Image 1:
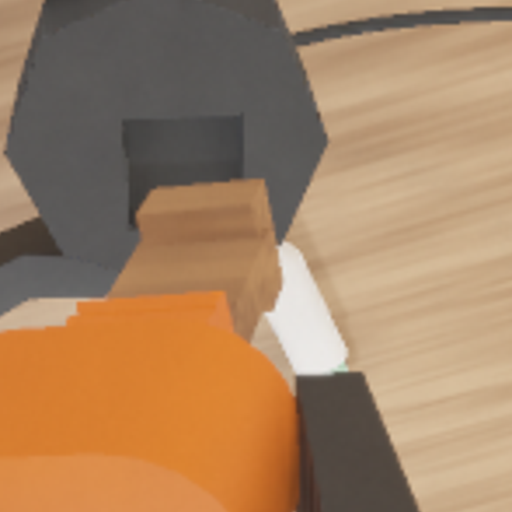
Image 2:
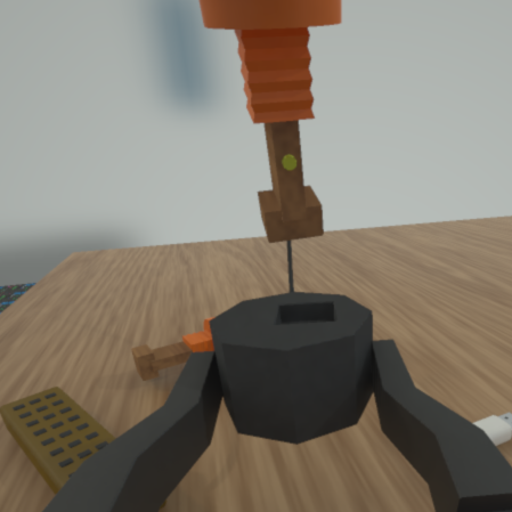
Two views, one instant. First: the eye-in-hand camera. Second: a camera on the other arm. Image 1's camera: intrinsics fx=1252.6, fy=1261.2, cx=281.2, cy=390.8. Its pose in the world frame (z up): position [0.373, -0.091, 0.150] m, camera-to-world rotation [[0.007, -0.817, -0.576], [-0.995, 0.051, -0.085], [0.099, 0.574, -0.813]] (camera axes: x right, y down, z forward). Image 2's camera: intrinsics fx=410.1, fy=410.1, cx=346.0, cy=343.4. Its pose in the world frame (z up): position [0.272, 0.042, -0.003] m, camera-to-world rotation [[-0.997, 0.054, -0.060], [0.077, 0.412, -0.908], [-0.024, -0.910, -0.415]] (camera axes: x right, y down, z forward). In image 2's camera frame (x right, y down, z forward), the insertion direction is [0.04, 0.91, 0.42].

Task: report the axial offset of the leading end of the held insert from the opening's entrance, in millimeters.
28.0 mm
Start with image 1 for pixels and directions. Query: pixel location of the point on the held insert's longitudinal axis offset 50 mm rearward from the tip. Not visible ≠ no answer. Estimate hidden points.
(129, 416)
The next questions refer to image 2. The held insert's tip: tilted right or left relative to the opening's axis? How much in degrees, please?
right, 1°
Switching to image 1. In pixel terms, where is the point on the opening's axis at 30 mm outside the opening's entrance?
(190, 255)
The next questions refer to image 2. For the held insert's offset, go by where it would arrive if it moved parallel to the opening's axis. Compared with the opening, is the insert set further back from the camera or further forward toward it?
Further back
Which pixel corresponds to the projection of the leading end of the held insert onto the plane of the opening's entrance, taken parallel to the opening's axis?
(299, 307)
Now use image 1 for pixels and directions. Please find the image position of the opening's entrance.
(184, 174)
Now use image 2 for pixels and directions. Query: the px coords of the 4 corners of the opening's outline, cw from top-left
(279, 304), (333, 301), (336, 320), (274, 324)
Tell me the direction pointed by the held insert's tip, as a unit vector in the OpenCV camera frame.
[0.02, 0.75, 0.66]
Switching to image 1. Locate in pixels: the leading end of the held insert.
(220, 233)
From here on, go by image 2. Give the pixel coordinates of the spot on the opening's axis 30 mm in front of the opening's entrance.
(298, 223)
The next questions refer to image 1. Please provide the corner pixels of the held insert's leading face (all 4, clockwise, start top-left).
(157, 188), (262, 178), (282, 277), (181, 285)
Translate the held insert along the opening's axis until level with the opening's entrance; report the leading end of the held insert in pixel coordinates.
(211, 159)
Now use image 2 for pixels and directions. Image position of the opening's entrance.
(306, 312)
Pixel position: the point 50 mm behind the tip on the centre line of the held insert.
(271, 42)
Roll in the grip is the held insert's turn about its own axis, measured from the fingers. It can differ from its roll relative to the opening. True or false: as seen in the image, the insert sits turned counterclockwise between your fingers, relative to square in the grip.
True
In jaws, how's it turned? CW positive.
-11°
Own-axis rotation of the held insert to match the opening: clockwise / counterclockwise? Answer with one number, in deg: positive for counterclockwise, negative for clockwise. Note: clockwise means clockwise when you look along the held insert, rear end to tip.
-11
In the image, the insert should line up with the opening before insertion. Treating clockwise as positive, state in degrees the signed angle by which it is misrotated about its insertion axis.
-11°
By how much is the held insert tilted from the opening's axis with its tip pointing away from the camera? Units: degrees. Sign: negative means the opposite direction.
16
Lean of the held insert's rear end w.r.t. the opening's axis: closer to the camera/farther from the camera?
closer
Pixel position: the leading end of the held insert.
(291, 228)
